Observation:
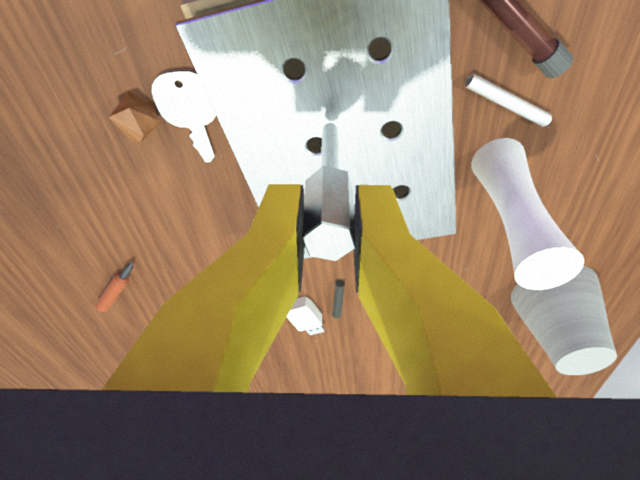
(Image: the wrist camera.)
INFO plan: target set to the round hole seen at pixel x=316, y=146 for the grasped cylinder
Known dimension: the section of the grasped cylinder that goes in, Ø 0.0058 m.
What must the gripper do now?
Move the grasped cylinder 5 mm left and 13 mm to the far side. Then slide it straight in.
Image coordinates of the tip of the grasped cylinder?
(330, 129)
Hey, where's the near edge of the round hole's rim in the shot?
(316, 138)
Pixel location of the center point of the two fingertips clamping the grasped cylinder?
(329, 215)
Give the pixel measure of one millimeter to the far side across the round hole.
2.1
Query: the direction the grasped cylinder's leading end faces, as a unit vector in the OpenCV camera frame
[0.02, -0.70, 0.72]
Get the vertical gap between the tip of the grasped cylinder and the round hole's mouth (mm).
8 mm
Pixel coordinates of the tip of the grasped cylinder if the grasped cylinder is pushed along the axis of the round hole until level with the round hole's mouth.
(329, 118)
